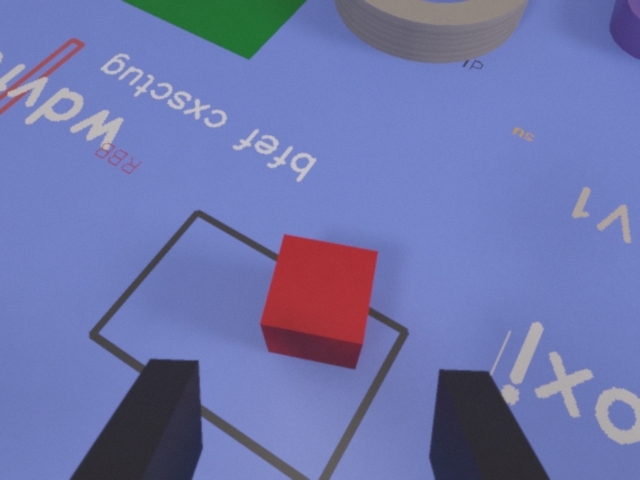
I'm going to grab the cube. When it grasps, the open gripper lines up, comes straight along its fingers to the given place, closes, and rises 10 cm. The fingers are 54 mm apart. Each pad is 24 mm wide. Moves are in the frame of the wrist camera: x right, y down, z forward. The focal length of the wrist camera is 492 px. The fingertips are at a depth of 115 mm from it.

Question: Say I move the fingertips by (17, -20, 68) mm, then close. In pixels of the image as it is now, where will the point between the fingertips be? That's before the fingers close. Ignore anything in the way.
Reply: (363, 291)

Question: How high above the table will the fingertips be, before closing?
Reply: 18 mm

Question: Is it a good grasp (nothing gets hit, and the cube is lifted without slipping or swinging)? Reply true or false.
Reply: false

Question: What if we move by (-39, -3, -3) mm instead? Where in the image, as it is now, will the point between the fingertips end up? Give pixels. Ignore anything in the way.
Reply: (146, 400)
